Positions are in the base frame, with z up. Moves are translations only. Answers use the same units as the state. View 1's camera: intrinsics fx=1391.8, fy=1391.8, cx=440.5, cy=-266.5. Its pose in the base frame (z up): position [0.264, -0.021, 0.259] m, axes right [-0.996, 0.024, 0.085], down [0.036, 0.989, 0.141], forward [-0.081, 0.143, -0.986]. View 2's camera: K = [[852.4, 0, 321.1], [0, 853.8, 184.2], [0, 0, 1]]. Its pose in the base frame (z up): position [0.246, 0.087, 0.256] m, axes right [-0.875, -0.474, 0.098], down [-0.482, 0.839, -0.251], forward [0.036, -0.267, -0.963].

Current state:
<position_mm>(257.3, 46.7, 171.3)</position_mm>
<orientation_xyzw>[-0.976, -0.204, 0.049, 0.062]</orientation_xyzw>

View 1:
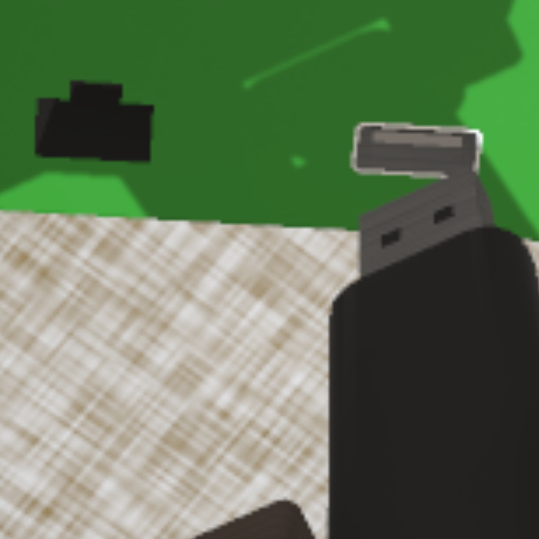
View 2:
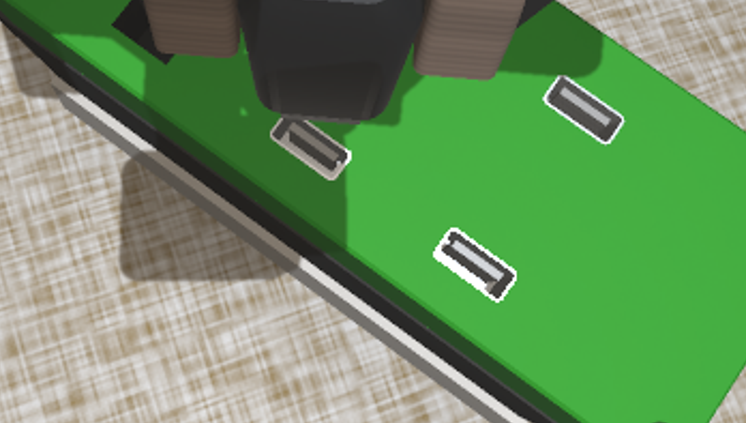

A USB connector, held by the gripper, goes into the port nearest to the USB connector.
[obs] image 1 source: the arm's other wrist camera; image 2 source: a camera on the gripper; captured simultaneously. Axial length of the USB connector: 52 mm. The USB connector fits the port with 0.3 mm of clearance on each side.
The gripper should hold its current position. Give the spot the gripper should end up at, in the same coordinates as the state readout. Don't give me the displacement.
(257.3, 46.7, 171.3)

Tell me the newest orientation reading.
[-0.976, -0.204, 0.049, 0.062]

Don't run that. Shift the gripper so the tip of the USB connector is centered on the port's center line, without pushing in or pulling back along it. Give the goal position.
(257.3, 50.0, 170.9)
